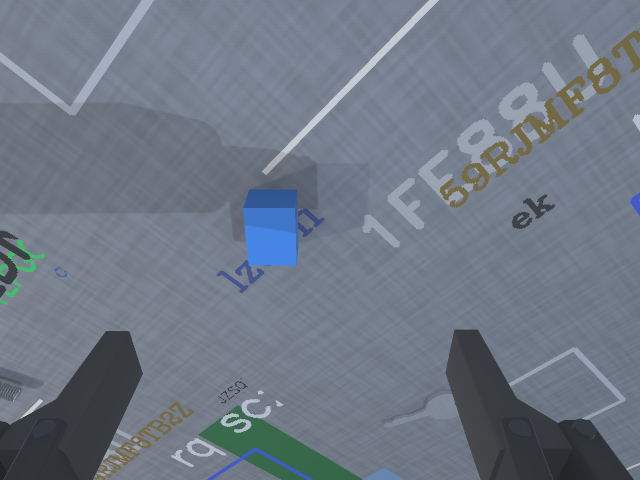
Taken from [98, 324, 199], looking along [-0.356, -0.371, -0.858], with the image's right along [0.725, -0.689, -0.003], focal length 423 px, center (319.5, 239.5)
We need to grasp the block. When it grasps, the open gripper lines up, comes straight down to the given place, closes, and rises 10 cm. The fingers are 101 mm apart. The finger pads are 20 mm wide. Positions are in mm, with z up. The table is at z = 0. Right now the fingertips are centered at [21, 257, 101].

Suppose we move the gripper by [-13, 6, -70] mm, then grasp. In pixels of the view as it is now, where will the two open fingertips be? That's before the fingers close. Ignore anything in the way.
[165, 250] and [380, 249]

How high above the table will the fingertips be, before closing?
31 mm

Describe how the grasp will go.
The fingers miss it, and close on air.

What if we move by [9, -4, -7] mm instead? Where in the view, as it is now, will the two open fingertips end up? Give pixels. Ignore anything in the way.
[170, 332] and [473, 330]
